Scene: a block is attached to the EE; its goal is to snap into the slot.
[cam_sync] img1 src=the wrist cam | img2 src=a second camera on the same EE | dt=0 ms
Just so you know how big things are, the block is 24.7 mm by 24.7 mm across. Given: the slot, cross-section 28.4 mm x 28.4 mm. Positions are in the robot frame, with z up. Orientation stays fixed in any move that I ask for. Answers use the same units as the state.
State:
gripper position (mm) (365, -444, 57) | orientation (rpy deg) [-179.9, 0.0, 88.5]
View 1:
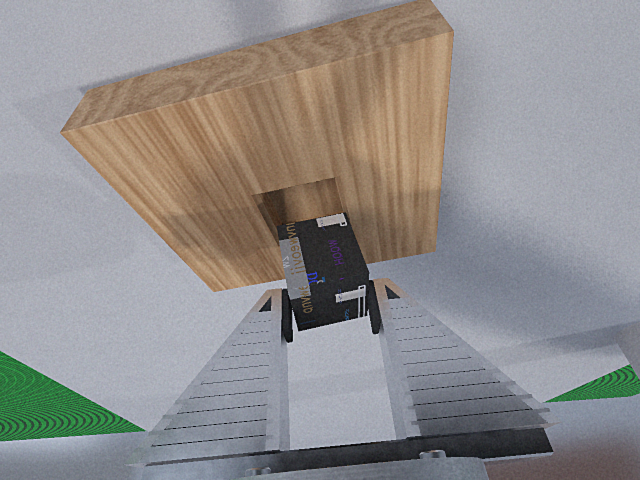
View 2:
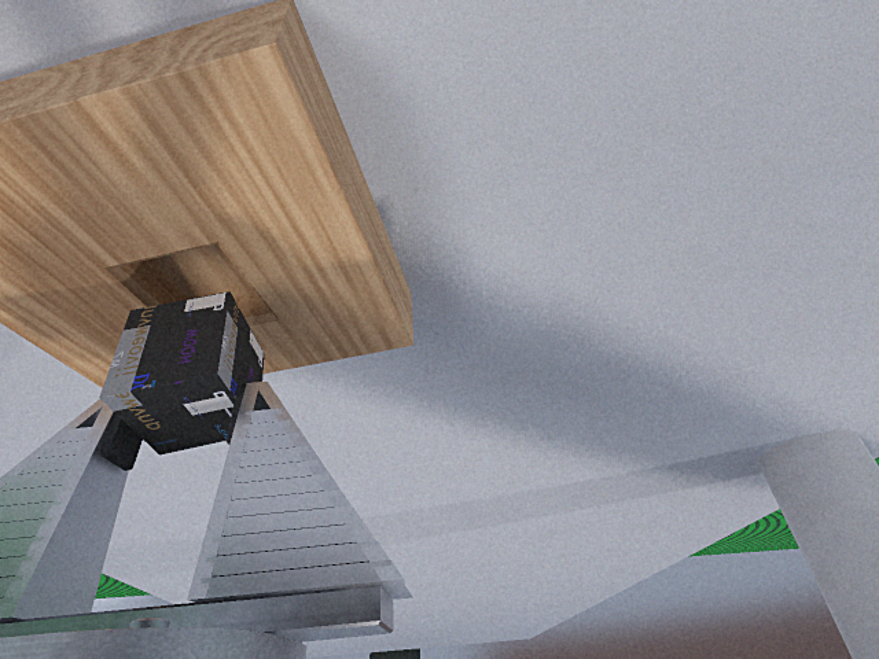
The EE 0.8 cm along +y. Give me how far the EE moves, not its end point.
(0, 8, 0)

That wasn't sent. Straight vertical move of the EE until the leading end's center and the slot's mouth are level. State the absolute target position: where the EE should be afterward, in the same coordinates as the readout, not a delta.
(365, -444, 46)
